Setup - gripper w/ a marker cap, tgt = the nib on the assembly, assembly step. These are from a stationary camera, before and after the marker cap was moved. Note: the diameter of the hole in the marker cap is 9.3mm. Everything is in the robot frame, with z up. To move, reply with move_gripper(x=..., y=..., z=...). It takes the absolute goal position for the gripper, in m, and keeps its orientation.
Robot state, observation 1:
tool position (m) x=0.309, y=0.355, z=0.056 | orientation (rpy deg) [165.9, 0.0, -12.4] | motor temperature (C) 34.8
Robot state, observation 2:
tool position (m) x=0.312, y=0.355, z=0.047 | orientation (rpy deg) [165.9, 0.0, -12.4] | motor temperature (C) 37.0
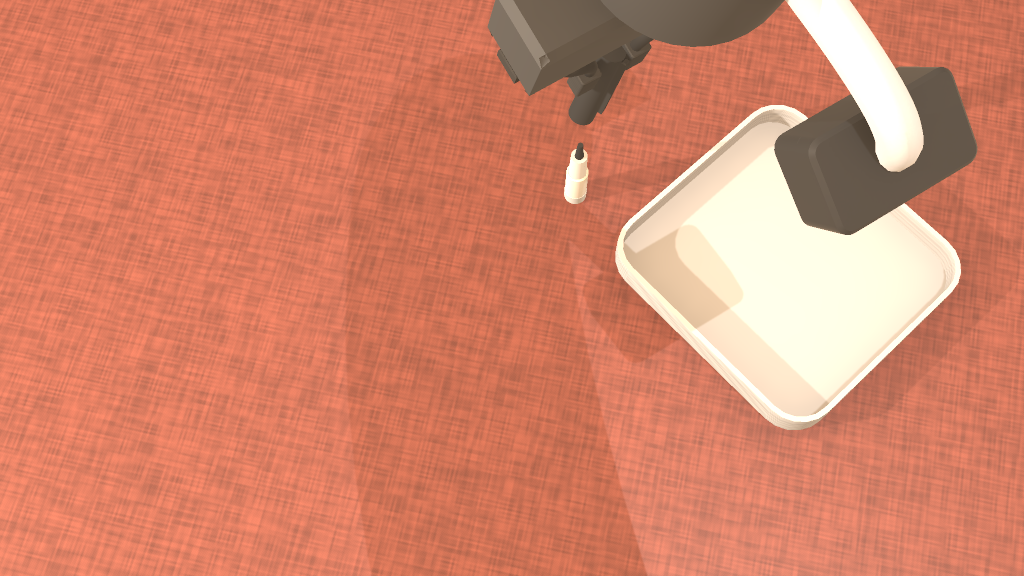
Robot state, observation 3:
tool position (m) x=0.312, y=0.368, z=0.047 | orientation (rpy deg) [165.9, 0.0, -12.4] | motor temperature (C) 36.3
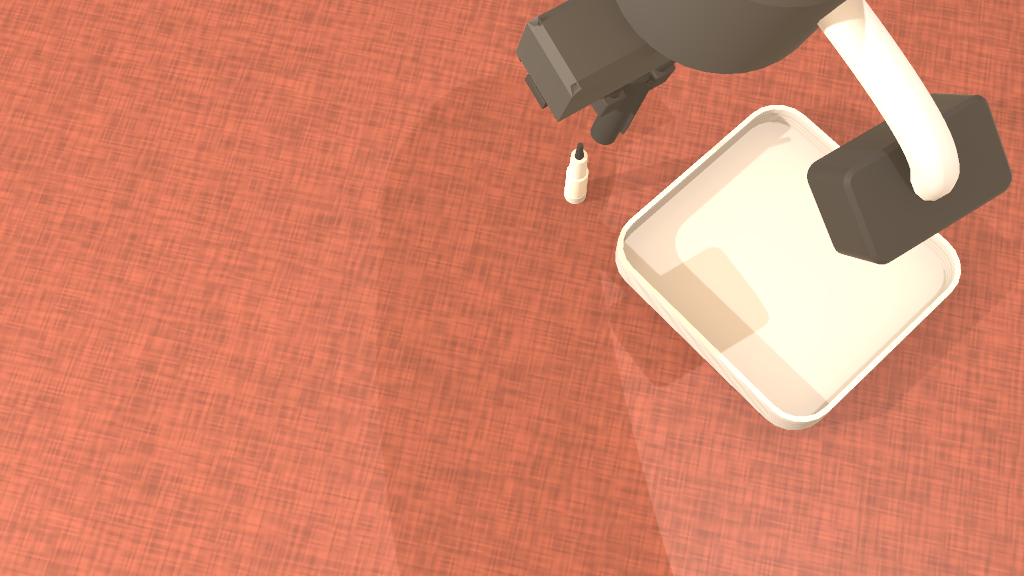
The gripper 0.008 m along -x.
move_gripper(x=0.304, y=0.368, z=0.047)
